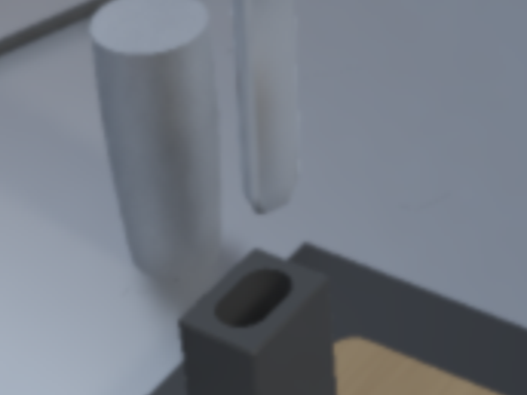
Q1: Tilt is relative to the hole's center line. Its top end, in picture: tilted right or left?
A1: right

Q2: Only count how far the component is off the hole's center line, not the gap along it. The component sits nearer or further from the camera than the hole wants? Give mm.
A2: Nearer, 3 mm.

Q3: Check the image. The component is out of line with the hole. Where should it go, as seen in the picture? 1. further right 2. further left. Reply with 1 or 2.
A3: 2

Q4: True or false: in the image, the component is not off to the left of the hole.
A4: True

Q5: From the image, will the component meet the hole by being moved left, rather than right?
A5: Yes

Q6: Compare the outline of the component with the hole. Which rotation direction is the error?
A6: Clockwise

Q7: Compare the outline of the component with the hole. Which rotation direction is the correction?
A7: Counterclockwise

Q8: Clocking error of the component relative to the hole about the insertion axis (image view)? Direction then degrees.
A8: CW 19 deg

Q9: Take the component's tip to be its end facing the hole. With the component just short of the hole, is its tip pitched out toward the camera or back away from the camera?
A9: Out toward the camera

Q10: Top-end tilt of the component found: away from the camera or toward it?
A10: The top end is tilted 2° away from the camera.
